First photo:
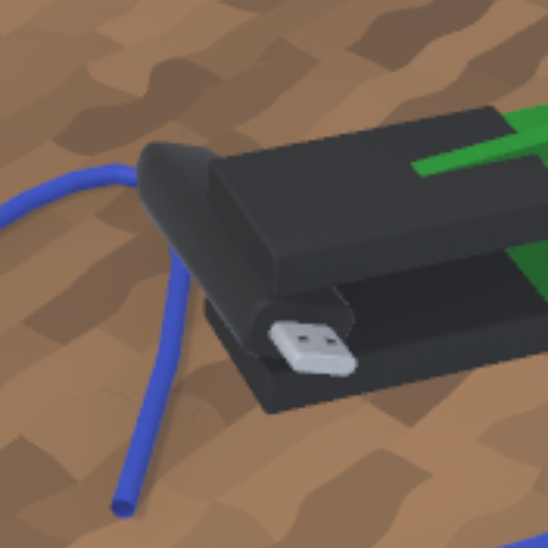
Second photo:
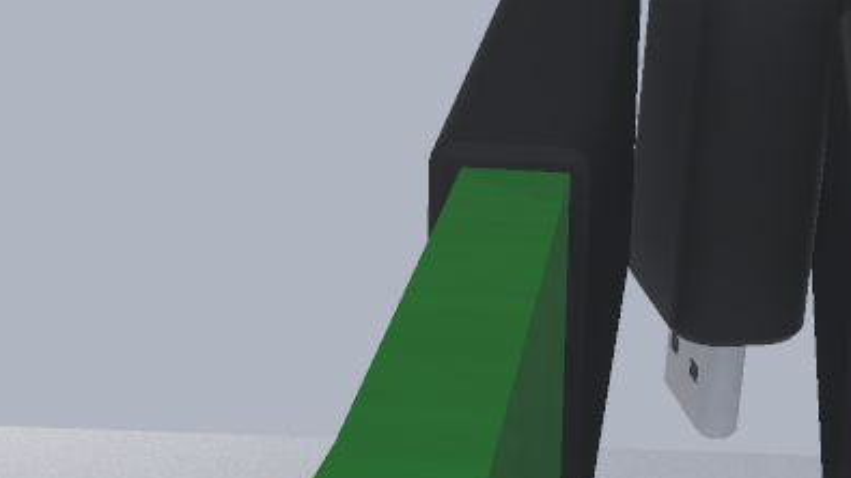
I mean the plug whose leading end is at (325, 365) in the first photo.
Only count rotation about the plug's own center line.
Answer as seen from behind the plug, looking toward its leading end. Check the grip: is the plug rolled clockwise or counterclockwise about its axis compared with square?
counterclockwise

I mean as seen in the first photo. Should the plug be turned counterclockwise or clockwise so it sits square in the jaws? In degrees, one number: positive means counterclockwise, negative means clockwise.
20

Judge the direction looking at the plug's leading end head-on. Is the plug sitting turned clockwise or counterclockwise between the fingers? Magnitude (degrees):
clockwise, 20°

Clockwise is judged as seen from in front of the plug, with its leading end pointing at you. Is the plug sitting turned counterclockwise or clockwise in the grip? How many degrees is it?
clockwise, 20°
